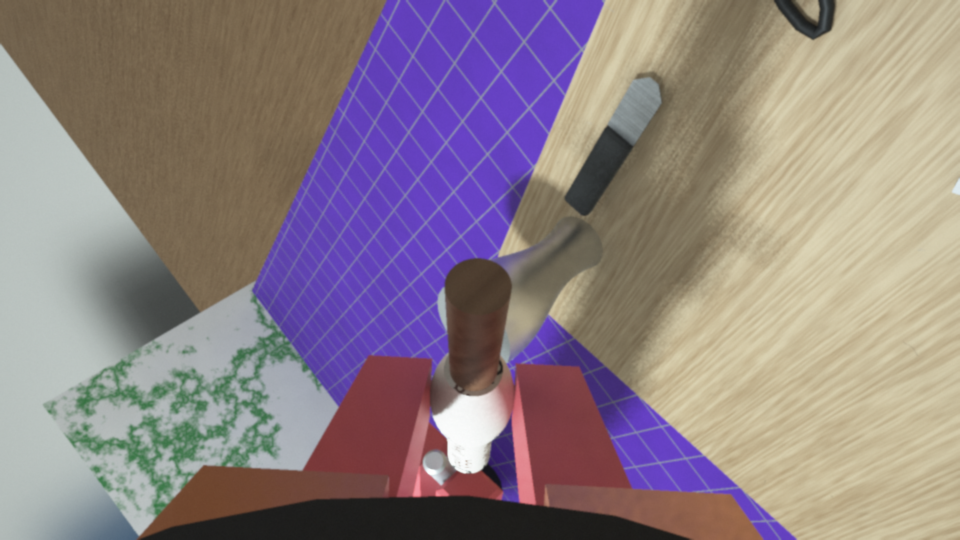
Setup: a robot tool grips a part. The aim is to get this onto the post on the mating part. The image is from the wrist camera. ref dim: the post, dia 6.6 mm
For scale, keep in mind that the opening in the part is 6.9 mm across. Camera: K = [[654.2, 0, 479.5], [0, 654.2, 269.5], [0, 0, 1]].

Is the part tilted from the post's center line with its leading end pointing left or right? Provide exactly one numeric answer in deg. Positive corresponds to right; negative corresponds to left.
-10
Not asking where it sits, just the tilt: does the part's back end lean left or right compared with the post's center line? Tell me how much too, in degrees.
Right, 10°
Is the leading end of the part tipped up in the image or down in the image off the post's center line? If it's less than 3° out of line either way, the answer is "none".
Down
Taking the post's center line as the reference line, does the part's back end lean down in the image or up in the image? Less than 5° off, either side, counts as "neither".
Up
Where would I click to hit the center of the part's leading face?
(468,452)
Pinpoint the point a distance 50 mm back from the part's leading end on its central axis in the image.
(473,369)
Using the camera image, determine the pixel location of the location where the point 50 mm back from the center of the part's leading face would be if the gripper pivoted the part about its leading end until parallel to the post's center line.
(430,395)
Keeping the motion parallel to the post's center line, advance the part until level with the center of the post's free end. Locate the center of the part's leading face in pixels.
(472,458)
